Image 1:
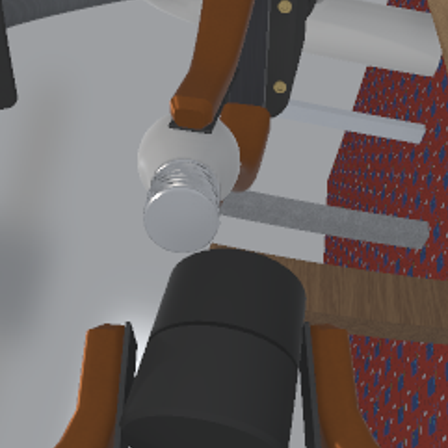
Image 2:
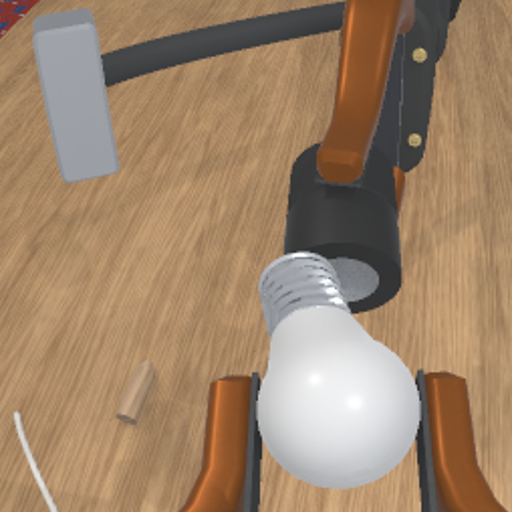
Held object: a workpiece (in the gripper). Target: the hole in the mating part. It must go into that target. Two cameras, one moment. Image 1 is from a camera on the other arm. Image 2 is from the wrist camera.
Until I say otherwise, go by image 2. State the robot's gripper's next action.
Swing the workpiece's back end 15 degrees left and 11 degrees away from the camera, pivoting on its leading end. Shift the workpiece 10.1 mm right and 13.5 mm away from the camera. Then guide it straight in.
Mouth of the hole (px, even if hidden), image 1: (236, 295)
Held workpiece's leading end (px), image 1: (181, 222)
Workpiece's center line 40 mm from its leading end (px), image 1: (189, 154)
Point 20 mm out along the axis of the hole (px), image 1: (250, 231)
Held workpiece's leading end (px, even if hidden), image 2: (296, 280)
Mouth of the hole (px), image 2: (341, 281)
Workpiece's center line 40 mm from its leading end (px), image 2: (346, 433)
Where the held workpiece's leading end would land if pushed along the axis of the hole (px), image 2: (299, 243)
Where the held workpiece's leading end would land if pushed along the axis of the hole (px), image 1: (168, 256)
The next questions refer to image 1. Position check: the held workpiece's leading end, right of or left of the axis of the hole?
Left
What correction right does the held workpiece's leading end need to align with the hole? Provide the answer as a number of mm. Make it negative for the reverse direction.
15.5
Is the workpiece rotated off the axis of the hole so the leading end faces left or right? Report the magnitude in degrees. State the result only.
Right, 7 degrees
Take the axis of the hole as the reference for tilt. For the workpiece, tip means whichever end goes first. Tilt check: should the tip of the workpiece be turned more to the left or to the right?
left
